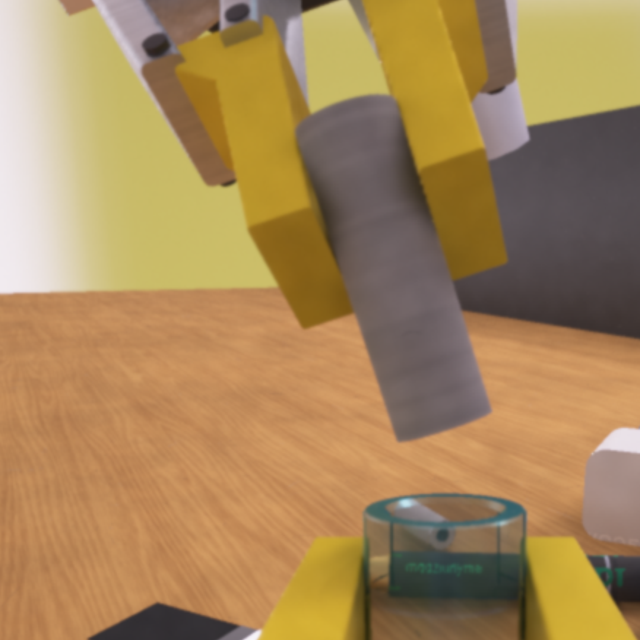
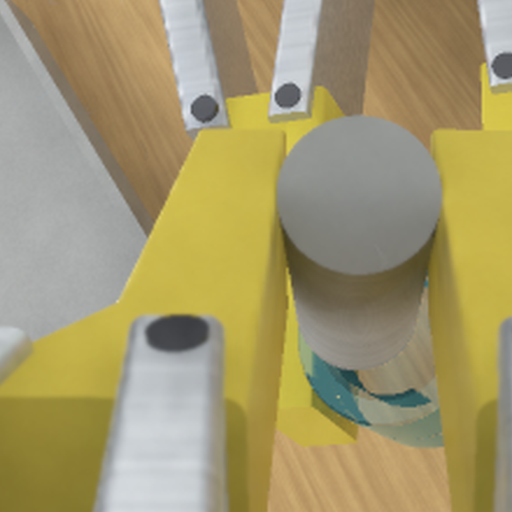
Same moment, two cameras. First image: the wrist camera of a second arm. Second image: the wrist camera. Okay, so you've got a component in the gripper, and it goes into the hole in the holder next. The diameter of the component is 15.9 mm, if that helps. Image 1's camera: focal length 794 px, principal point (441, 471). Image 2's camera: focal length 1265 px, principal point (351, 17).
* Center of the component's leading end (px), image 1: (444, 426)
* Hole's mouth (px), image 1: (444, 508)
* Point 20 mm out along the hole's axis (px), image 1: (444, 383)
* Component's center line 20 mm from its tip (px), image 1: (405, 303)
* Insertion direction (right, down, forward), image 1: [0.00, 0.99, 0.16]
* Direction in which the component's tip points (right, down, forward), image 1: [0.31, 0.94, 0.15]
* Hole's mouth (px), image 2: (385, 328)
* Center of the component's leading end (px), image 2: (357, 308)
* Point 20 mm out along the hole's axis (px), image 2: (341, 295)
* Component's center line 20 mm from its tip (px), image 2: (357, 269)
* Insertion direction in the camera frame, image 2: [0.30, 0.42, 0.86]
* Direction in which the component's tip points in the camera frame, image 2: [0.00, 0.44, 0.90]
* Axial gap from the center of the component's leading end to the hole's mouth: 13.3 mm
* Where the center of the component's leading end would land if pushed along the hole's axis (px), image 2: (385, 329)
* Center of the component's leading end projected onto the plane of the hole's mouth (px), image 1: (444, 508)
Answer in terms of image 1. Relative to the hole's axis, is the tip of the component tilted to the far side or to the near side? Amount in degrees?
0°
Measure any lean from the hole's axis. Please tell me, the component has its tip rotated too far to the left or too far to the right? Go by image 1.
Too far to the right.
